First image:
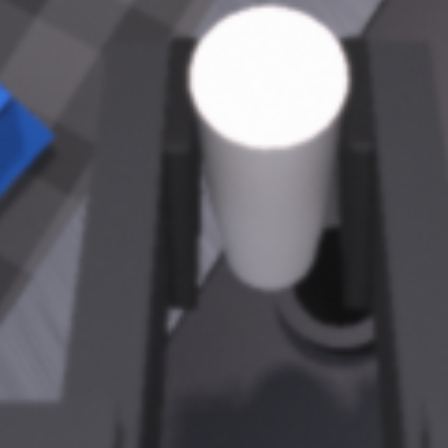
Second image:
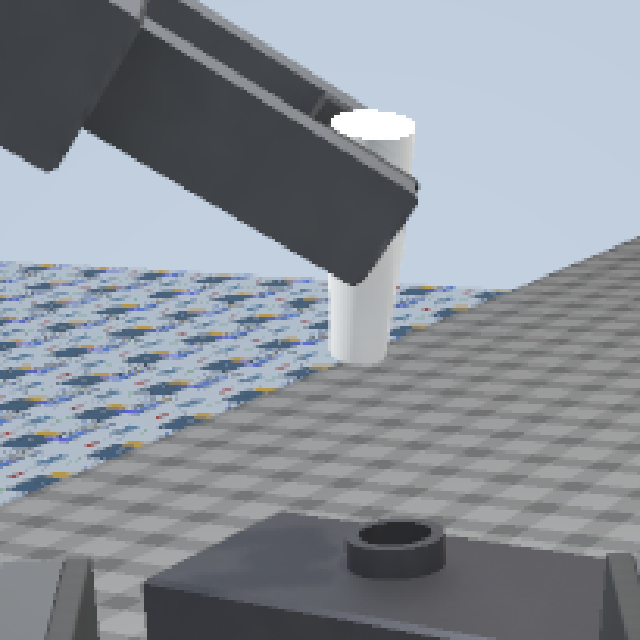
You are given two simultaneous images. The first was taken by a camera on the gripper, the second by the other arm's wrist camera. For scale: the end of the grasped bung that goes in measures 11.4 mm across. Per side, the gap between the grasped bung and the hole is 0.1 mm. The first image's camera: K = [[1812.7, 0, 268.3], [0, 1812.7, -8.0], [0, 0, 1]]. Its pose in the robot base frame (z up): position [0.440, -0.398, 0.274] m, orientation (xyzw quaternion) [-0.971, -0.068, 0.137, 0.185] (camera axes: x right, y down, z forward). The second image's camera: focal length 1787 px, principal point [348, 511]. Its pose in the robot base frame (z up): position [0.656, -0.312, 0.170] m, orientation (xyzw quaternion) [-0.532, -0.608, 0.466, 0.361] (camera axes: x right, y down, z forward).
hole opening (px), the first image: [342, 275]
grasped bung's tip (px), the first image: [270, 246]
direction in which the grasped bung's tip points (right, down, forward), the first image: [0.00, 0.49, 0.87]
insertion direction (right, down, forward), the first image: [0.24, 0.38, 0.89]
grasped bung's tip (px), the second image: [358, 352]
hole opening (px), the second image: [395, 533]
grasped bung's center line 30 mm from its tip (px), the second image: [370, 167]
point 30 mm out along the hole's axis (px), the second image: [385, 348]
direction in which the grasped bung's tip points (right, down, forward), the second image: [-0.06, 0.85, 0.52]
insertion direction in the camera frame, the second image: [0.06, 0.95, 0.31]
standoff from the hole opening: 29 mm
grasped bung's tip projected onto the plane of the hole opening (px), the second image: [368, 532]
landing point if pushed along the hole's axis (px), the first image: [334, 313]
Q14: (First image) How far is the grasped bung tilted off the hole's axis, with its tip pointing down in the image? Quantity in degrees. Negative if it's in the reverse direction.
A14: 6
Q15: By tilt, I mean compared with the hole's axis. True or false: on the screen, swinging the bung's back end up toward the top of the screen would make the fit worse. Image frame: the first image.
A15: True
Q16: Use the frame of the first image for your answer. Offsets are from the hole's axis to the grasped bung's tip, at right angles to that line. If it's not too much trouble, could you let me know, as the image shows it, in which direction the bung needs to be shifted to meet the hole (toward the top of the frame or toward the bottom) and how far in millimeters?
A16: Toward the top of the frame, 4 mm
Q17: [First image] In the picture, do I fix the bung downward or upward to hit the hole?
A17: Fix it upward in the picture.
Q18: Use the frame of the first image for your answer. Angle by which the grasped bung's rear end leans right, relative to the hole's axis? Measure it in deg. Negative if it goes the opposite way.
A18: 14
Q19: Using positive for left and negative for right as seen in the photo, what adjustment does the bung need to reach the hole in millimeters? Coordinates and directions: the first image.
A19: -1 mm
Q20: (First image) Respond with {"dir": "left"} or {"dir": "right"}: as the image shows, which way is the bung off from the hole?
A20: {"dir": "left"}
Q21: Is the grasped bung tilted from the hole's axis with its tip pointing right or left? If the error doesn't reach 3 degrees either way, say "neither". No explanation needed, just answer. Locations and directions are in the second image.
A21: left
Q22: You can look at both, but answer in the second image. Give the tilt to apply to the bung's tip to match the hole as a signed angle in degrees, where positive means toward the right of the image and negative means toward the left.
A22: +7°
